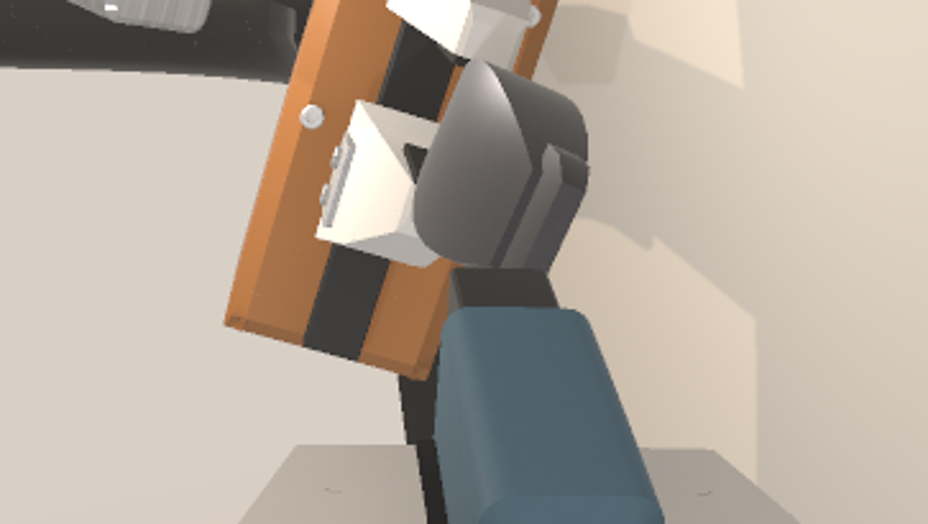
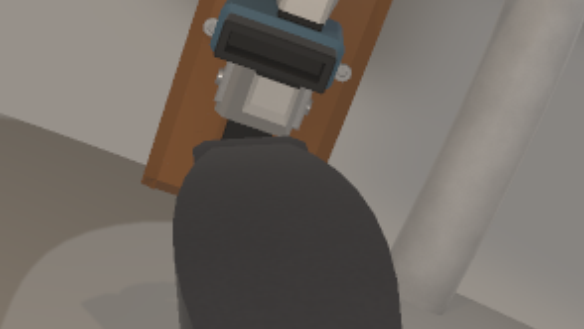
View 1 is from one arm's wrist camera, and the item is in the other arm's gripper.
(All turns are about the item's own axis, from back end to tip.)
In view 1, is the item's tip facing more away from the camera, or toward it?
Toward
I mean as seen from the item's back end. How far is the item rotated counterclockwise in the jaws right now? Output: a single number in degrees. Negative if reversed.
5
